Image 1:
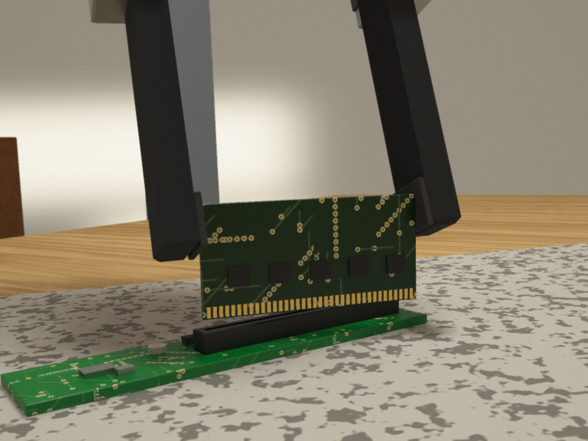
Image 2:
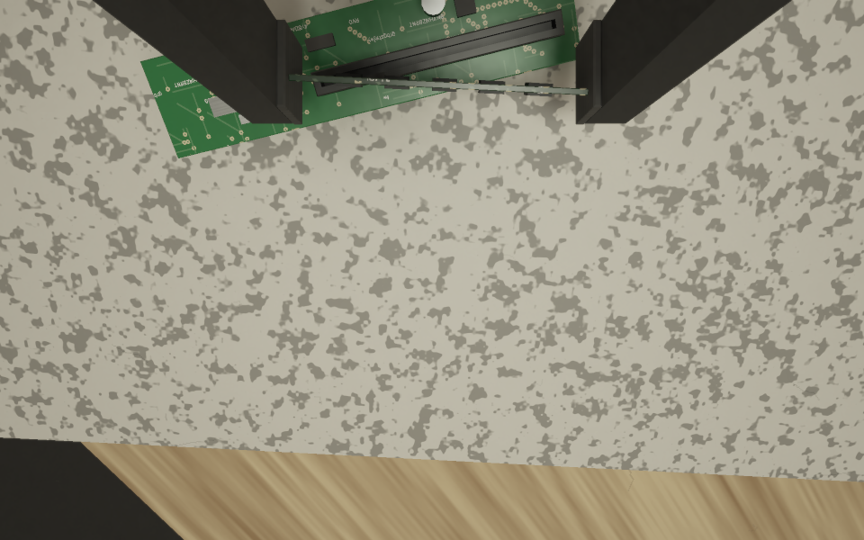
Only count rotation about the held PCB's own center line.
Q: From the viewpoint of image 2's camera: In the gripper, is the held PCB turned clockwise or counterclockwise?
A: clockwise

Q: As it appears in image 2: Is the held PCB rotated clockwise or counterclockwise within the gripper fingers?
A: clockwise

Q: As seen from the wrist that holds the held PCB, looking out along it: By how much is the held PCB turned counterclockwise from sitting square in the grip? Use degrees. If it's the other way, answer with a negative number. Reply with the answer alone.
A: -3

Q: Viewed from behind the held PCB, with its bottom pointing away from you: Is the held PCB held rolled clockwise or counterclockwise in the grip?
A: clockwise
